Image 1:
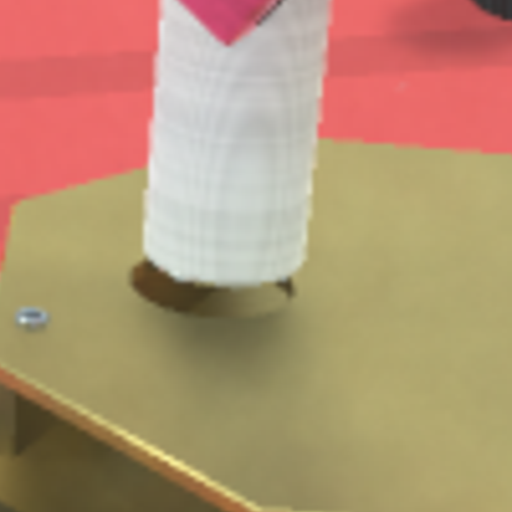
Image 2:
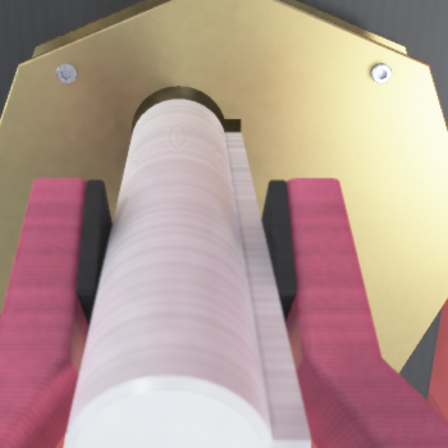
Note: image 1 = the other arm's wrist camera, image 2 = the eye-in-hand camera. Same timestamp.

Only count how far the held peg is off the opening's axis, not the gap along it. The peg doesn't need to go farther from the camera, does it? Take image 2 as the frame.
No, it doesn't.
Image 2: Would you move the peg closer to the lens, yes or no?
Yes
